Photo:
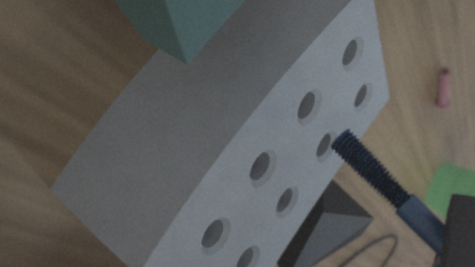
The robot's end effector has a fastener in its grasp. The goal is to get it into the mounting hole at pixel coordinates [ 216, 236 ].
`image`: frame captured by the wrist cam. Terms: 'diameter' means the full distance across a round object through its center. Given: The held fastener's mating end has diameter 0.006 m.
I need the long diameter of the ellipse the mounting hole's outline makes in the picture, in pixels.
31
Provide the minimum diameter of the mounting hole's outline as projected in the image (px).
17
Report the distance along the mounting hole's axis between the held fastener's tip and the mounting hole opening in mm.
11 mm
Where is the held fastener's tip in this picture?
(339, 138)
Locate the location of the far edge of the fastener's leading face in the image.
(341, 139)
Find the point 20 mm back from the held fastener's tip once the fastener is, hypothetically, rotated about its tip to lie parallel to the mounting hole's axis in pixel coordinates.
(419, 176)
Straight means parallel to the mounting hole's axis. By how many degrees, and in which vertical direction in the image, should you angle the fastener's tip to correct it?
16.5° down
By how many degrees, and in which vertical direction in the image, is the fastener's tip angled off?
16.5° up
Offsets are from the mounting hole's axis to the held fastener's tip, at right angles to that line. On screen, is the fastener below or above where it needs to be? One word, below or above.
above
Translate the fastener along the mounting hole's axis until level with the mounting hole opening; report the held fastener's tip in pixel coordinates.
(302, 119)
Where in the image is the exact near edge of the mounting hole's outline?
(207, 234)
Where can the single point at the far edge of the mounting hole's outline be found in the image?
(224, 238)
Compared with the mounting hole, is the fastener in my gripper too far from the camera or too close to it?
It's too far from the camera.
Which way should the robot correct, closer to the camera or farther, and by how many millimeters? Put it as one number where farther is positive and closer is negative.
-8 mm
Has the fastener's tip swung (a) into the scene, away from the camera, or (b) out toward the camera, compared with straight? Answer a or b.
b
